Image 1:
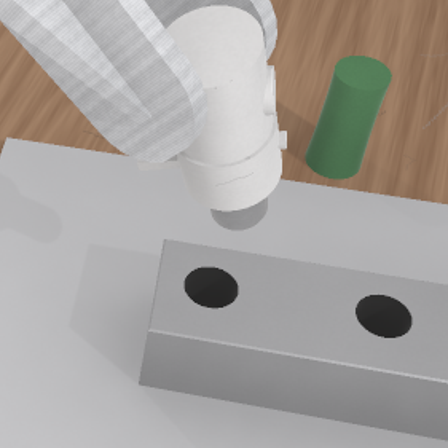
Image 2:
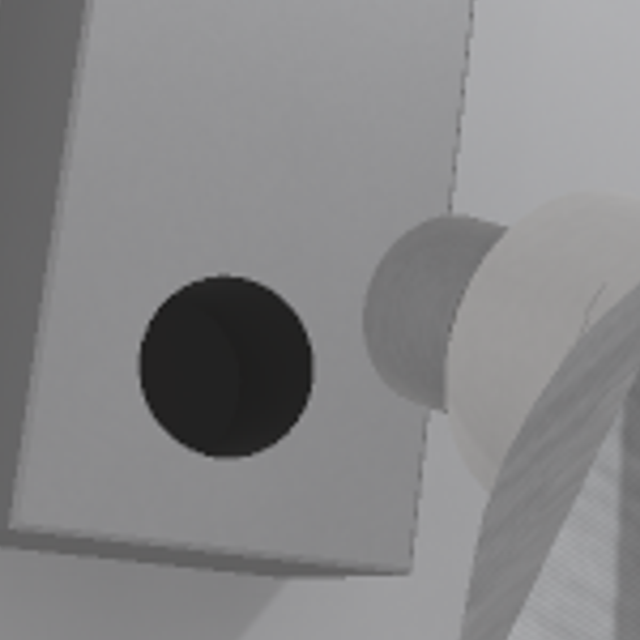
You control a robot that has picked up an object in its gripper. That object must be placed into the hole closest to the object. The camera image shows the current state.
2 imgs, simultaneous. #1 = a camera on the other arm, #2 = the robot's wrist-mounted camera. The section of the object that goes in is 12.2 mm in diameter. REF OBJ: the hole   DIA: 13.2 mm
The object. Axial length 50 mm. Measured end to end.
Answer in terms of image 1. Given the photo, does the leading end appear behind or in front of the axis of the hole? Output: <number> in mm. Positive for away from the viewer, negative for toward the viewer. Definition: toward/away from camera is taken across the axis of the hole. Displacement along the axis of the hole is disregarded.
-1.8

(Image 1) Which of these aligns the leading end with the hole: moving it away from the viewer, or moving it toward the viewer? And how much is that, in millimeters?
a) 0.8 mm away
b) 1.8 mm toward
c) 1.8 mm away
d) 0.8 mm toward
c

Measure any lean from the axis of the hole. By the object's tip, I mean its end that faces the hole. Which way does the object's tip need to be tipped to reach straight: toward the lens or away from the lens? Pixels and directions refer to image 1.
Toward the lens, by 15°.

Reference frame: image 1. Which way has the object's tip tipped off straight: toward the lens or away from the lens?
Away from the lens, by 15°.

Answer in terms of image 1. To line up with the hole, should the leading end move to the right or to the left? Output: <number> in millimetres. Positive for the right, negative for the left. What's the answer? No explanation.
-1.8

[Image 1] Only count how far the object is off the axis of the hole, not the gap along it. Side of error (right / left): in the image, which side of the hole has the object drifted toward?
Right

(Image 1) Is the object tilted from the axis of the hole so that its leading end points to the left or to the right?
Right
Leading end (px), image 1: (239, 207)
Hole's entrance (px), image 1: (211, 287)
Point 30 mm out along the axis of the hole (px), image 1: (233, 197)
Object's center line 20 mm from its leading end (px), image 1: (228, 152)
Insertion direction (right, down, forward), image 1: [-0.01, 0.62, 0.79]
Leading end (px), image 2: (439, 307)
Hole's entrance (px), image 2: (228, 366)
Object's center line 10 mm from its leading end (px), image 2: (538, 340)
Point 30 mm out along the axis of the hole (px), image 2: (413, 327)
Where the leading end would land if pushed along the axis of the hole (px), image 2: (257, 348)
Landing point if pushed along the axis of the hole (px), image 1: (217, 294)

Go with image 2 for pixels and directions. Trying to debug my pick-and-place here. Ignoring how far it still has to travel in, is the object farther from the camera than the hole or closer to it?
Farther

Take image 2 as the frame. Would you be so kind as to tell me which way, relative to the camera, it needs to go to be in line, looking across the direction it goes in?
Toward the camera
